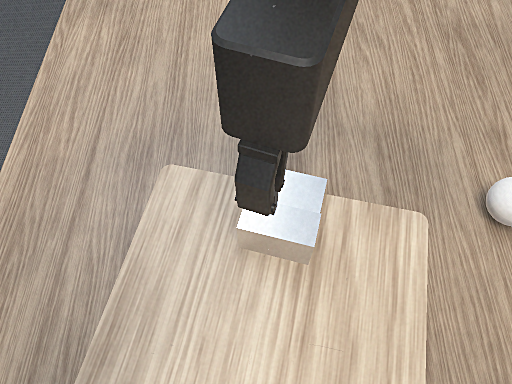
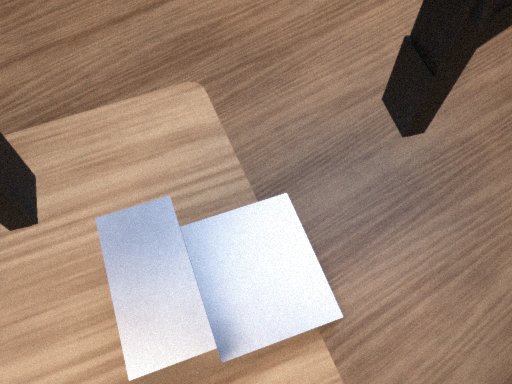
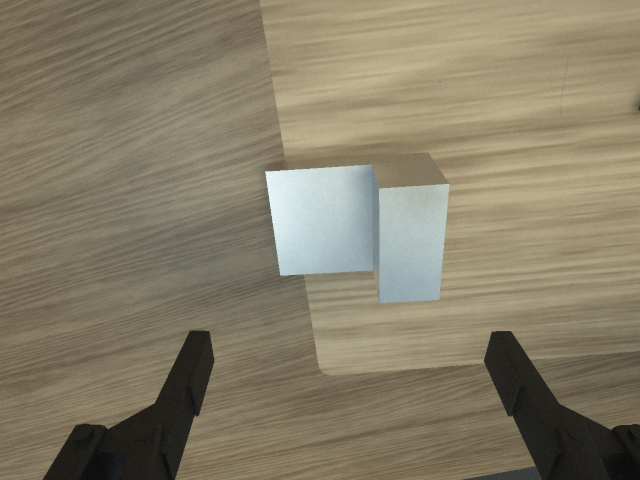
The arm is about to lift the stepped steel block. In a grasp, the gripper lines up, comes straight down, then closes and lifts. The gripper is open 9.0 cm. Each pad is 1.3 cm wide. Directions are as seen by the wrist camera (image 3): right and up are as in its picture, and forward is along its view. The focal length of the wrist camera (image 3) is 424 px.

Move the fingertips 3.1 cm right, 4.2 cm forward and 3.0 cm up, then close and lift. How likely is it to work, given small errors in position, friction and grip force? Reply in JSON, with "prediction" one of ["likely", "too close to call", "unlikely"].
{"prediction": "too close to call"}
